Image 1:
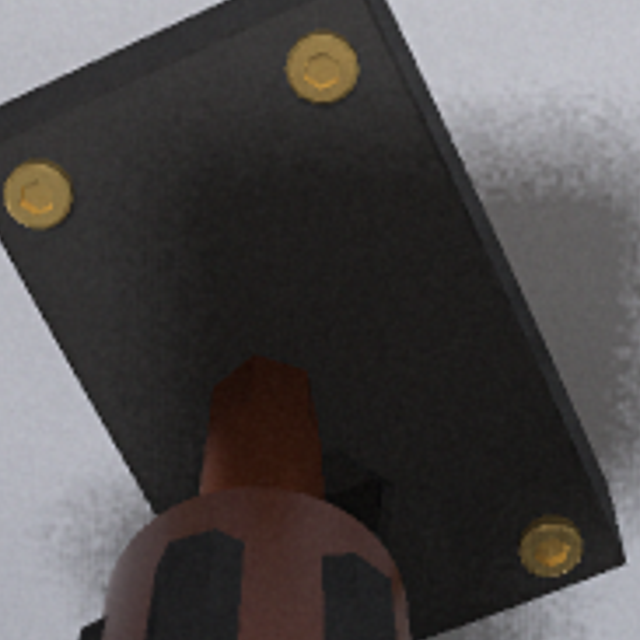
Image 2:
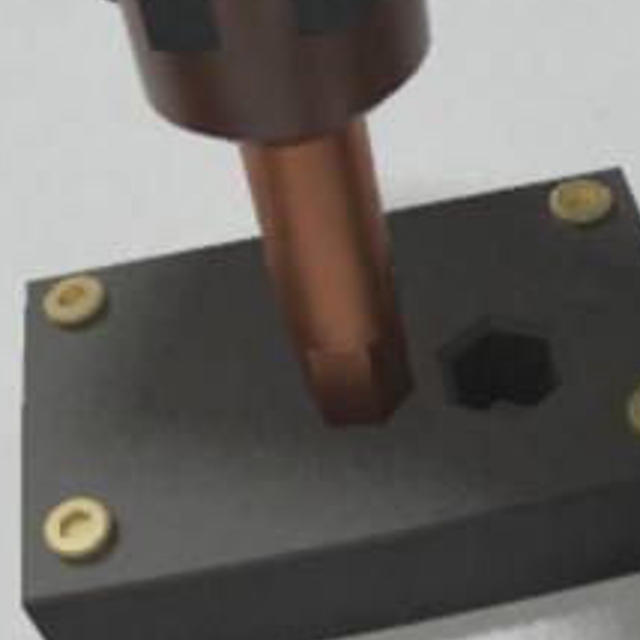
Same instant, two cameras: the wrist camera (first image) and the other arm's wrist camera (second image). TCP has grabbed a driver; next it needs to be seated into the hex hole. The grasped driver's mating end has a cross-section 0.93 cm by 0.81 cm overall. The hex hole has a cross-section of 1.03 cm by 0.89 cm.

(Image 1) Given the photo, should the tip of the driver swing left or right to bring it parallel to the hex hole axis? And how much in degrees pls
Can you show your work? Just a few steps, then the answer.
Tip at (265, 400)
30 mm back along its center line: (257, 583)
If it were straight, that would be at (235, 597)
The difference has a component of 19.7 px right
At about 14.58 px/mm, that's 19.7 / 14.58 = 1.4 mm
Its rear end leans asin(1.4 / 30) = 3° that way, so its tip points left
=> right, 3°

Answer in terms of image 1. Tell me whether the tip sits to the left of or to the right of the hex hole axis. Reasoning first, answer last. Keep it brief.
Tip at (265, 400), hex hole at (329, 510)
Gap along the axis ≈ 0.4 mm
Pushed straight in, it lands at (265, 398)
Its miss has a component of 75.0 px left
Scale that way ≈ 11.53 px/mm
Offset = 75.0 / 11.53 = 6.5 mm
=> left

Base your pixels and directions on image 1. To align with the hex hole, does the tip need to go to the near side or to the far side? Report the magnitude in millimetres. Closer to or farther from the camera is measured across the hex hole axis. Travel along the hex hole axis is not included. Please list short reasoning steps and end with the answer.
Image 1: tip at (265, 400), hex hole at (329, 510)
Image 2: tip at (361, 394), hex hole at (504, 364)
Let g be the gap along the axis, d the offset away from image 1's camera, and s the offset to the right in image 1
s ≈ -6.5 mm
In image 1 it looks -9.1 mm out along the axis: 0.52 g + 0.86 d + 0.04 s = -9.1
In image 2 it looks -1.5 mm out along the axis: 0.64 g - 0.27 d + 0.72 s = -1.5
Solving: g = 0.5 mm, d = -10.6 mm
=> far side, 10.6 mm

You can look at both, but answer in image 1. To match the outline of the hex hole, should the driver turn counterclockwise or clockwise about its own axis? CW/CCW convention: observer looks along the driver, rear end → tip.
clockwise

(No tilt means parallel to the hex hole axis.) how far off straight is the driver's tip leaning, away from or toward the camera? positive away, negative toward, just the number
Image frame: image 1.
+3°

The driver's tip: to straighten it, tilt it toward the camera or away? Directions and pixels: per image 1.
Toward, by 3°.
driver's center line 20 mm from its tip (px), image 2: (320, 213)
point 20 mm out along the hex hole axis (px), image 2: (490, 192)
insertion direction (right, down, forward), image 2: [0.04, 0.72, 0.69]
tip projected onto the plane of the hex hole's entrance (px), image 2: (362, 397)
